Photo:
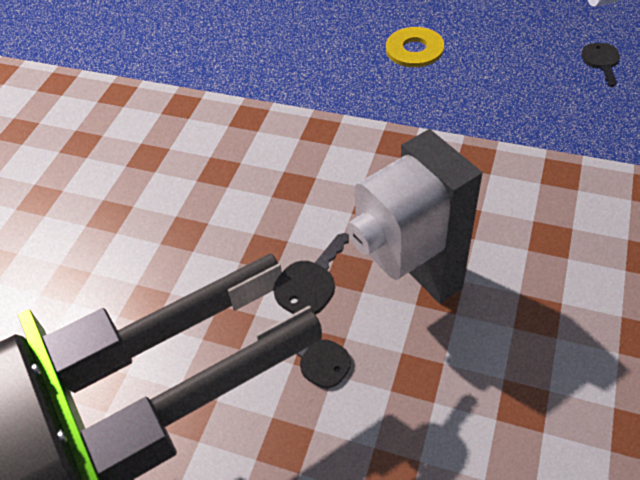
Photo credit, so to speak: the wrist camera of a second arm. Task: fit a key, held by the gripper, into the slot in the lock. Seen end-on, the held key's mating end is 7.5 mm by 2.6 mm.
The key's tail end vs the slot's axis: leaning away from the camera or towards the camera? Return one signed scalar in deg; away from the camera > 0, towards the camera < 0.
-9
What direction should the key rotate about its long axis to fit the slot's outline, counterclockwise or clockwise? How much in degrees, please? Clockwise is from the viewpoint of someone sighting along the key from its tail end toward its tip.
Can't tell exactly from this view: probably between 3° clockwise and 28° counterclockwise. A closer look or another angle would help.
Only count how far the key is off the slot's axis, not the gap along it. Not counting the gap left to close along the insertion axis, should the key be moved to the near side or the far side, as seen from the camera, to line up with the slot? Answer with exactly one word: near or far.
far
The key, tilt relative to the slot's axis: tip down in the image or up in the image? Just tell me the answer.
up
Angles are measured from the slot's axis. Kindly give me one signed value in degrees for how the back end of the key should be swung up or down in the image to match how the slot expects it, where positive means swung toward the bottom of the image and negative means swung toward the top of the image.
-18°
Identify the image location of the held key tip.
(347, 234)
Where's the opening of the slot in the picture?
(357, 239)
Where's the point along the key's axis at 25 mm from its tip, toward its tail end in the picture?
(318, 270)
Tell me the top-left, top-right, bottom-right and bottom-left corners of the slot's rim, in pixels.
(352, 232), (362, 242), (362, 246), (353, 236)
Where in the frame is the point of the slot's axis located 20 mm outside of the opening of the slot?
(326, 258)
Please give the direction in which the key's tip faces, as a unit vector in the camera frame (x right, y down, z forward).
[0.58, -0.70, 0.42]
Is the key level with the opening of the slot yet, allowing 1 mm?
no
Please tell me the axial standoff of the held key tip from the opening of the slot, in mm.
7.5
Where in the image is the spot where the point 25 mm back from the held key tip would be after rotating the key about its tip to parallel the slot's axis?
(305, 260)
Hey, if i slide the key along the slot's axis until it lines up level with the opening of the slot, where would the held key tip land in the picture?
(359, 227)
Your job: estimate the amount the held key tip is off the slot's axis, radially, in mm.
11.7
